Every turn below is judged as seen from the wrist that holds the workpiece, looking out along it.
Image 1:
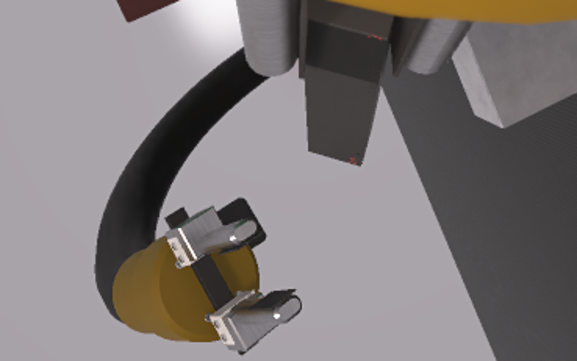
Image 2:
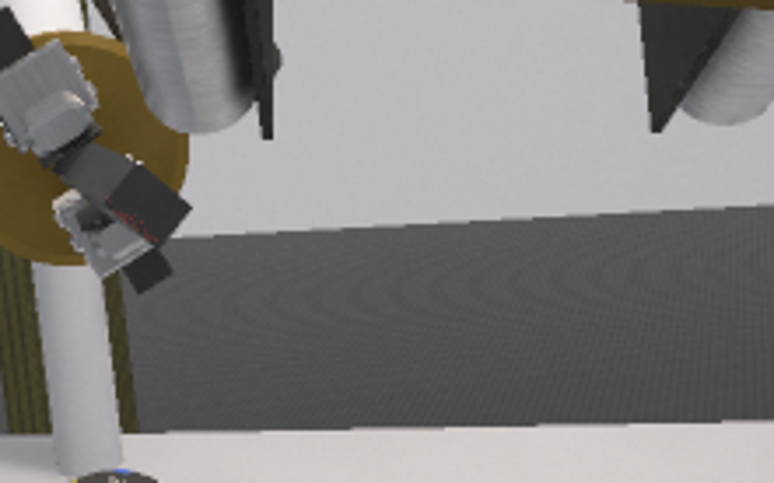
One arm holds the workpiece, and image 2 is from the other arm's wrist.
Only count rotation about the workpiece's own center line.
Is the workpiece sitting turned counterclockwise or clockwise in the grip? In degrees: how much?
clockwise, 18 degrees
